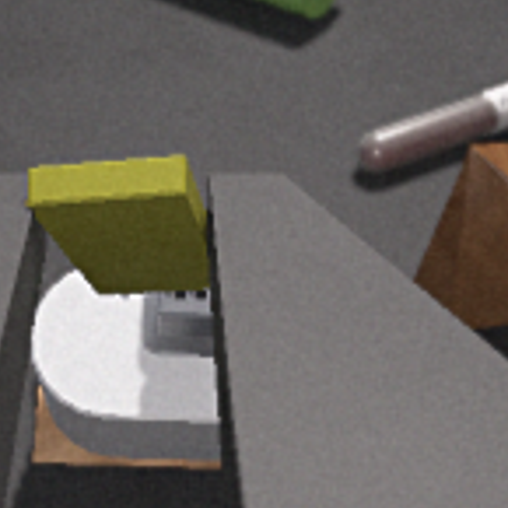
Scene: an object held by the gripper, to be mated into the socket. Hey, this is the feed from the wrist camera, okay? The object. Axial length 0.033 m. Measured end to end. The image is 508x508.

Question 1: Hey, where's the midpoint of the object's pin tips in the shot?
(169, 293)
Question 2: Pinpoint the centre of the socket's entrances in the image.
(221, 295)
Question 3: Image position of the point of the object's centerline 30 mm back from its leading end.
(113, 194)
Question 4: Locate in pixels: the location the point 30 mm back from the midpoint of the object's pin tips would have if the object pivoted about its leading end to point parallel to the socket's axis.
(173, 159)
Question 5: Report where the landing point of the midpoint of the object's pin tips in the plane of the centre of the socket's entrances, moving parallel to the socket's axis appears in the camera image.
(168, 319)
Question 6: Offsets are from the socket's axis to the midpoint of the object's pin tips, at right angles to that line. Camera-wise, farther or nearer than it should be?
Nearer
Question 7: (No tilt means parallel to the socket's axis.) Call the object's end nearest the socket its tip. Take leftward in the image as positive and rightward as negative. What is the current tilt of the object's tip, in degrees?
-9°
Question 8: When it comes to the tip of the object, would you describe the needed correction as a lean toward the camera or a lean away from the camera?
Toward
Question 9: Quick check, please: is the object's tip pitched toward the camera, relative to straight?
No
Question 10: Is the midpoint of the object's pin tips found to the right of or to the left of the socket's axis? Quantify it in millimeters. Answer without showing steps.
Left, 6.1 mm
